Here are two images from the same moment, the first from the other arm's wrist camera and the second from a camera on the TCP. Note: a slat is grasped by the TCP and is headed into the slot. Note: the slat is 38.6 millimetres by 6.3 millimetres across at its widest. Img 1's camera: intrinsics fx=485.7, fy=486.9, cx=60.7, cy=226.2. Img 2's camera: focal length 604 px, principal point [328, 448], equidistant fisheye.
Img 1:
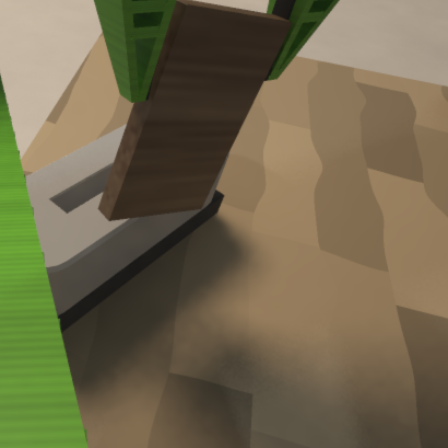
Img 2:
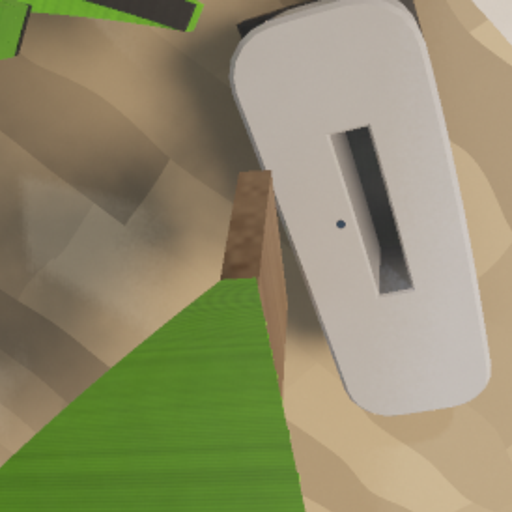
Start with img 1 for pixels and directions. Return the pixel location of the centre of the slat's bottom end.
[151, 209]
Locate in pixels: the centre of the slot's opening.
[101, 180]
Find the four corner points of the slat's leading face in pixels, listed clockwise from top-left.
[97, 209], [189, 198], [201, 209], [108, 221]
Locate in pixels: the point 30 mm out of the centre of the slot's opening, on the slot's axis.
[113, 106]
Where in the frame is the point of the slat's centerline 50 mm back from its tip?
[217, 53]
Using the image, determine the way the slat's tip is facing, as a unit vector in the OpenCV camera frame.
[-0.24, 0.79, 0.56]
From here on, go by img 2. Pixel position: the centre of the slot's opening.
[374, 216]
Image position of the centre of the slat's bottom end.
[265, 243]
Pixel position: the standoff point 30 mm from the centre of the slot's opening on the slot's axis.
[370, 287]
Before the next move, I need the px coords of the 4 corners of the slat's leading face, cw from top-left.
[239, 171], [271, 169], [287, 303], [261, 304]
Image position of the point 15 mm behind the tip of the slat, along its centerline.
[260, 291]
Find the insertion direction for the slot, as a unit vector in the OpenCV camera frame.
[0.08, -0.72, 0.69]
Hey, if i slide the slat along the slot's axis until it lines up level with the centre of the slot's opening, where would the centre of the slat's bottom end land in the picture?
[269, 233]
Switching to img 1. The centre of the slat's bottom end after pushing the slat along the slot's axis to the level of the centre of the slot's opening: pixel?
[149, 220]
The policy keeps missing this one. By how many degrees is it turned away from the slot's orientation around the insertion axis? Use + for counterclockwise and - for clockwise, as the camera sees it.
-15.5°
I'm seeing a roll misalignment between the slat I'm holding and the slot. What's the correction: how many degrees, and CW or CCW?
15.5° CCW
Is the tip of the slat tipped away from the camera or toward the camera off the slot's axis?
Toward
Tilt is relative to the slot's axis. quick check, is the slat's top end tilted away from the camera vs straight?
yes
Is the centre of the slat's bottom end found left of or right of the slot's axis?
Right
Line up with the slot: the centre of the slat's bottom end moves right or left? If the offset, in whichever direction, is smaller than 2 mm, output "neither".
Left
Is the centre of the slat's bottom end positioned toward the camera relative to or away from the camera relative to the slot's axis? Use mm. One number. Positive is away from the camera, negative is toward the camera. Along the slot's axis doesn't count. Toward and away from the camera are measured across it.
-14.7
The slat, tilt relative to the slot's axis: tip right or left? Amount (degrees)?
Left, 7.4 deg
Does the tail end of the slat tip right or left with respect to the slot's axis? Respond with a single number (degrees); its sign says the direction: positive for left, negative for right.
-7.4
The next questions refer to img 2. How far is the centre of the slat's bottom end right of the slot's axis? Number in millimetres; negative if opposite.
-21.5
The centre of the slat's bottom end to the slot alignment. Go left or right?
Right
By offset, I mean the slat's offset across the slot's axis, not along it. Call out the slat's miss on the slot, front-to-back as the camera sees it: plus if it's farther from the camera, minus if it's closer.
+9.6 mm
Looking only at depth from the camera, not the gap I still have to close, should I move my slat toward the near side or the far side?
Toward the near side.
